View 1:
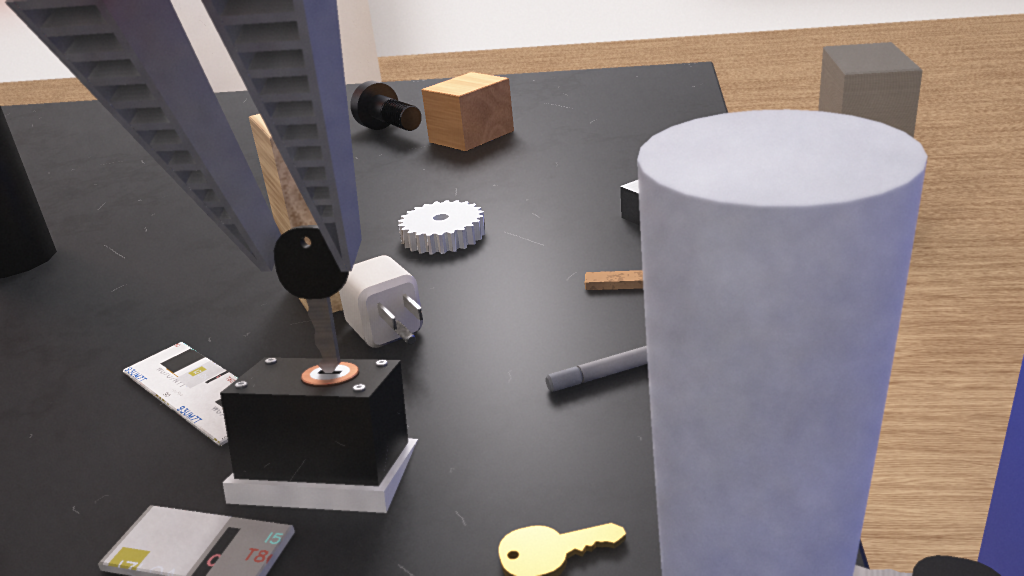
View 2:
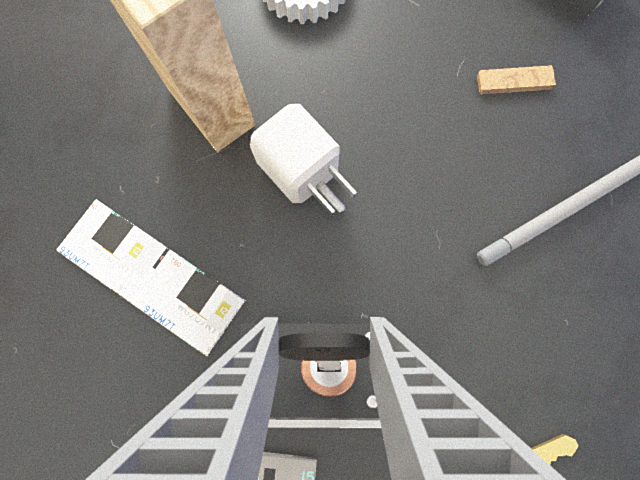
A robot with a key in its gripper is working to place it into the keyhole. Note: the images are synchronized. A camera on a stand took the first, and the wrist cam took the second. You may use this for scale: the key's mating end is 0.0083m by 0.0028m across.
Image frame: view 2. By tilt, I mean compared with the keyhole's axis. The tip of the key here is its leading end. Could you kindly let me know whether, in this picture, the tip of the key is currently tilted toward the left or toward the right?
The tip is tilted toward the right.
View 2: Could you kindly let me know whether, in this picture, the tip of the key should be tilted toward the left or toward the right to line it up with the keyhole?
The tip should be tilted toward the left.
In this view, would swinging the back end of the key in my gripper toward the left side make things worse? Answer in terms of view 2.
Yes
